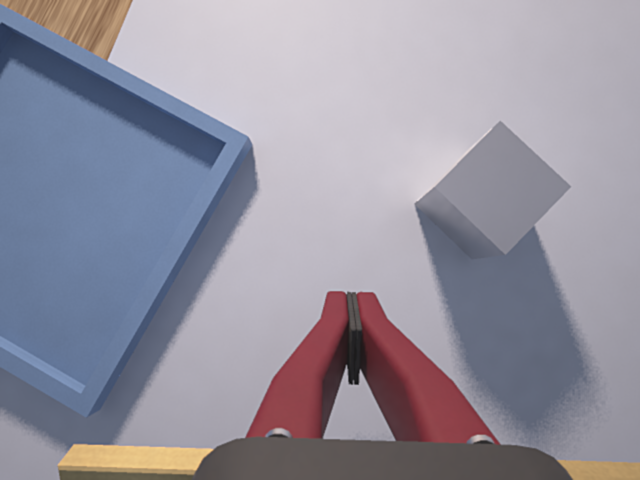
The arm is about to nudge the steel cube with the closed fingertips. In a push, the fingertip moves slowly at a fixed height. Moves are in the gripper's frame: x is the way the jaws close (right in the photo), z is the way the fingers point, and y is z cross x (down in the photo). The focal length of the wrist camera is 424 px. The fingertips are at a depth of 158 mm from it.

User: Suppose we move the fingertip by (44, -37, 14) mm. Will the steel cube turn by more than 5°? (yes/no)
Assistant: no

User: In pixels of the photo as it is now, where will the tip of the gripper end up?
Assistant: (468, 213)

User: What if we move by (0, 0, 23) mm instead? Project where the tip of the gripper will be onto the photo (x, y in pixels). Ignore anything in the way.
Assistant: (347, 291)
